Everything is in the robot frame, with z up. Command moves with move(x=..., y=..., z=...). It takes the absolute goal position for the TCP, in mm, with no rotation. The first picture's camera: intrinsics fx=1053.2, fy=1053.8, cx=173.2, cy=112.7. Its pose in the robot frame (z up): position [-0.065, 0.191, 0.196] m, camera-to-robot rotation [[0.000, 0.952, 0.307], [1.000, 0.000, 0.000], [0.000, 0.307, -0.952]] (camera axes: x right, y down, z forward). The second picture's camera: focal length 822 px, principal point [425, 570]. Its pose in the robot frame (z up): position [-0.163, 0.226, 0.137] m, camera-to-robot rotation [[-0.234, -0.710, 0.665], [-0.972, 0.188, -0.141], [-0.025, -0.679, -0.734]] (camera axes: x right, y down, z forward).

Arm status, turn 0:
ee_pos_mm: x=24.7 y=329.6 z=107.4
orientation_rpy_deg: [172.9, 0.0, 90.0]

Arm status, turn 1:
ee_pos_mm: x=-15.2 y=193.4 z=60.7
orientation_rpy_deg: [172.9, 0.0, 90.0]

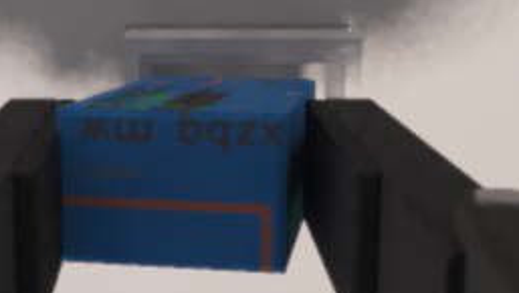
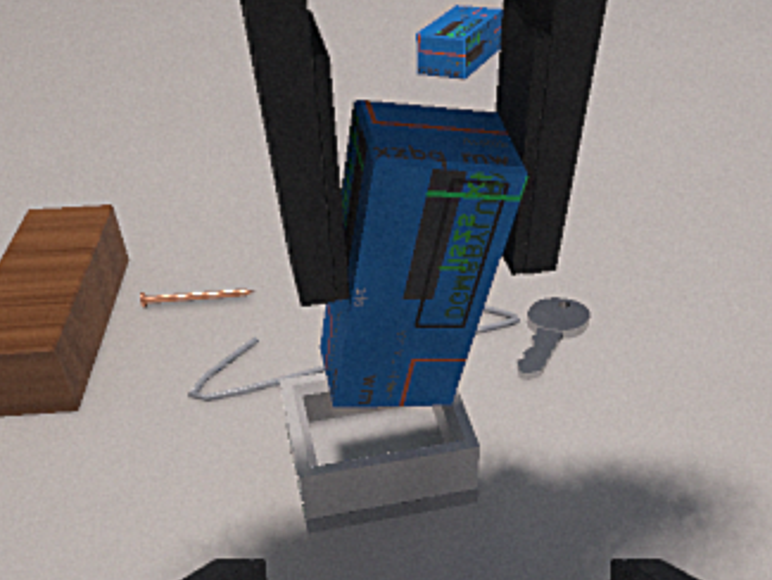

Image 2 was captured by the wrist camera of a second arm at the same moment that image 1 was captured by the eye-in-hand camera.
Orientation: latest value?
[172.9, 0.0, 90.0]
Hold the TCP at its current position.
move(x=-15.2, y=193.4, z=60.7)
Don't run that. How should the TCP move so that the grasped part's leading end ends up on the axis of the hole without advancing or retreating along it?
move(x=-13.0, y=195.4, z=61.0)
